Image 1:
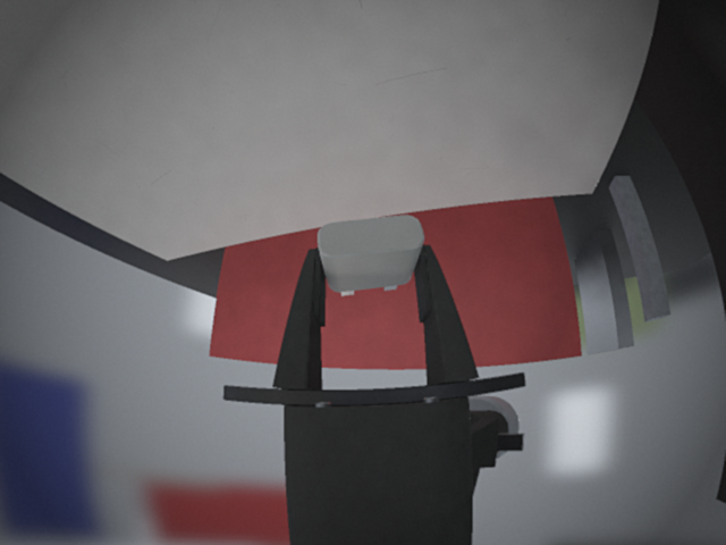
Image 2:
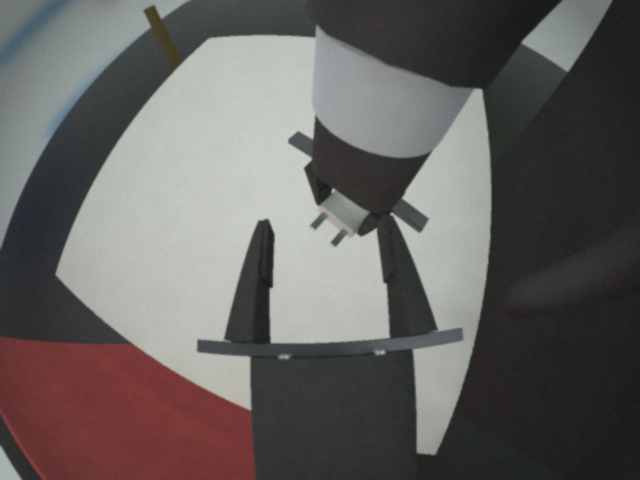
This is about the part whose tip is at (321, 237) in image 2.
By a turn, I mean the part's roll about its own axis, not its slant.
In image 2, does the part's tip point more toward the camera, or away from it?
toward

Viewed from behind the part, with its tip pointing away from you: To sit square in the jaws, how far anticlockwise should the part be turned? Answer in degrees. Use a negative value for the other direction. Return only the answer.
-6

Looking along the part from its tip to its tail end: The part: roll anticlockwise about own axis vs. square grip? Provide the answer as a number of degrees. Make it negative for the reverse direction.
-6

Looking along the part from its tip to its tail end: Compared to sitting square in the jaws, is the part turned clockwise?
yes
